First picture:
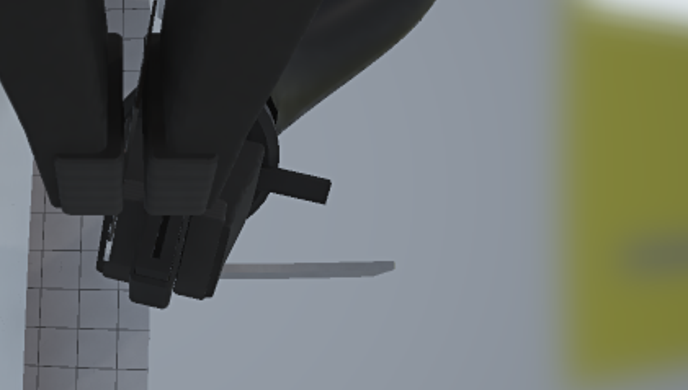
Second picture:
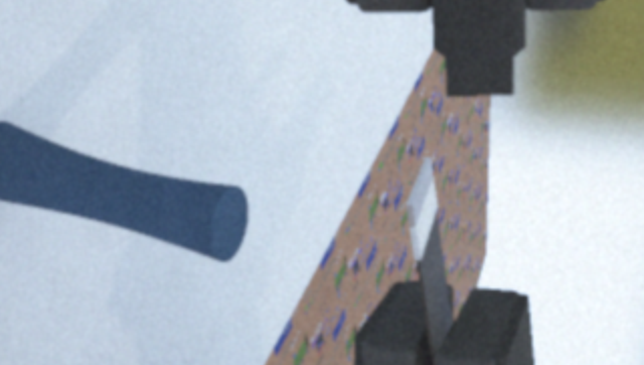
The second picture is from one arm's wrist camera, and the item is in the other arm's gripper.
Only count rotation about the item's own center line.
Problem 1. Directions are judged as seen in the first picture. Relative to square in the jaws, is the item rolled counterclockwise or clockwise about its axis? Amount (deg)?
Clockwise, 9 deg
